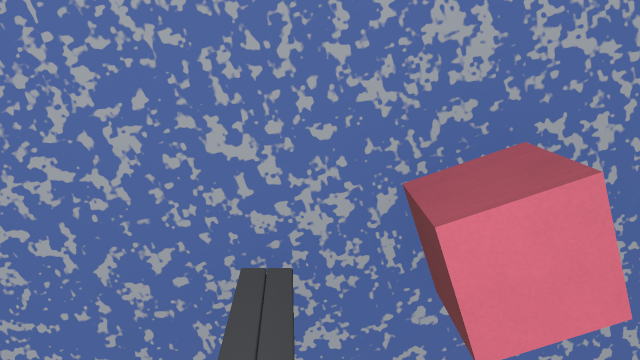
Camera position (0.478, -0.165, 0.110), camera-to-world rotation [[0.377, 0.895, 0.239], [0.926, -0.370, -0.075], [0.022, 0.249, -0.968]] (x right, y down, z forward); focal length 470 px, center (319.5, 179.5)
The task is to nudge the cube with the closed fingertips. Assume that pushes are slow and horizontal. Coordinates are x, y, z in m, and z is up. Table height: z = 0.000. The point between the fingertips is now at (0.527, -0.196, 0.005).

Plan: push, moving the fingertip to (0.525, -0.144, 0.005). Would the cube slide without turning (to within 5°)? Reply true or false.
false
